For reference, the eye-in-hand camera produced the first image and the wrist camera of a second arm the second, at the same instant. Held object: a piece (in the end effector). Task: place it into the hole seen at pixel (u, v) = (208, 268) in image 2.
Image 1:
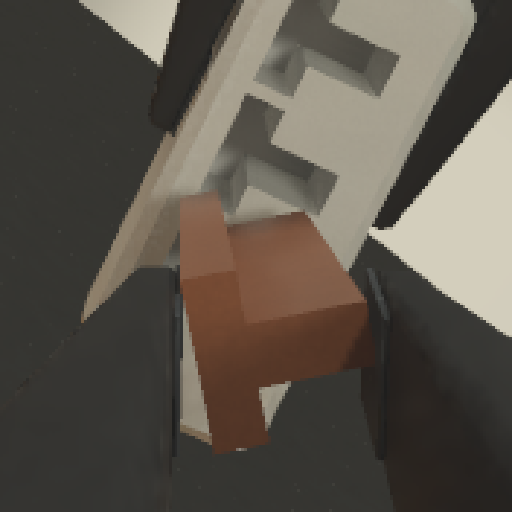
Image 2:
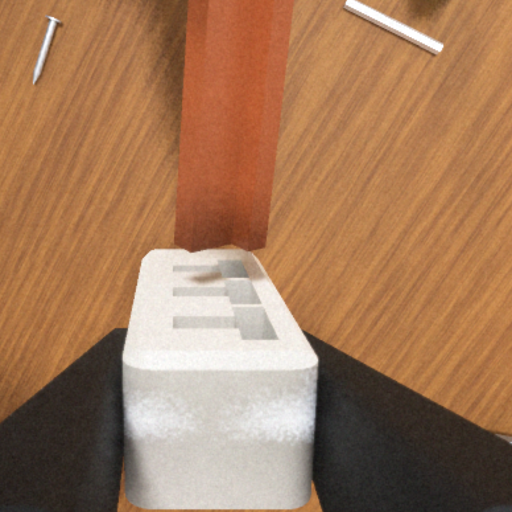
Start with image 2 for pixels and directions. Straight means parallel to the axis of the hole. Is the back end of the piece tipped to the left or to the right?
right

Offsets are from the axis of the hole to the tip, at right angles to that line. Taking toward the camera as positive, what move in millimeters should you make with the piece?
-12.0 mm

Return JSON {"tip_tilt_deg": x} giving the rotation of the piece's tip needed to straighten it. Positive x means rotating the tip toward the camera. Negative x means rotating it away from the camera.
{"tip_tilt_deg": 8}

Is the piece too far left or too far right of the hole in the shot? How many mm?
Right, 0.8 mm

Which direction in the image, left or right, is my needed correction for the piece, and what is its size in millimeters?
Left, 0.8 mm

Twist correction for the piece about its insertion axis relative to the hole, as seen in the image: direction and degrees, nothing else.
clockwise 36°

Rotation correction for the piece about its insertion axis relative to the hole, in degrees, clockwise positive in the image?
+36

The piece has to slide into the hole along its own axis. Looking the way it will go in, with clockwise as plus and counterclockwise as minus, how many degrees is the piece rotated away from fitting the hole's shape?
-36°
